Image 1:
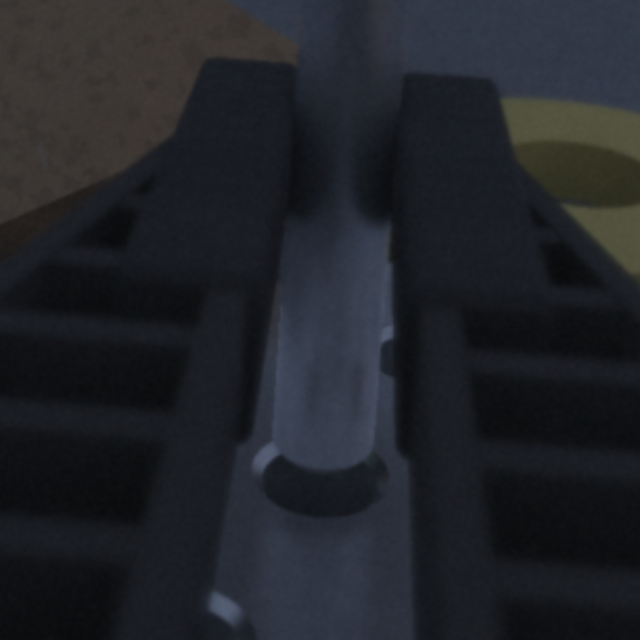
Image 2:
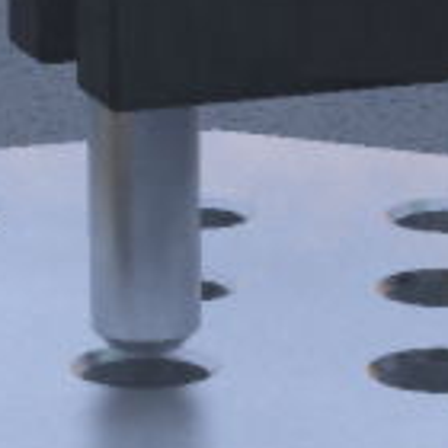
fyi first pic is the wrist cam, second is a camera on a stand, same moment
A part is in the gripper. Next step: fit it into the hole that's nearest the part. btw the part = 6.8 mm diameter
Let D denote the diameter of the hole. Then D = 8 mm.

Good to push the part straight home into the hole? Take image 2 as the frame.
Yes. It's lined up and straight, so slide it straight in.
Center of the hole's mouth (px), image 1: (320, 472)
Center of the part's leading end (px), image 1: (321, 452)
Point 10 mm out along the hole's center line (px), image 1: (329, 337)
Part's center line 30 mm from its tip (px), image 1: (352, 25)
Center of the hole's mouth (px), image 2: (145, 365)
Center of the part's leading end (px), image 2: (146, 342)
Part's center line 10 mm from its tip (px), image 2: (144, 183)
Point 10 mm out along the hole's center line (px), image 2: (143, 208)
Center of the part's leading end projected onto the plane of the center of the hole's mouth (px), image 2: (146, 365)
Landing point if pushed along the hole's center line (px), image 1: (320, 473)
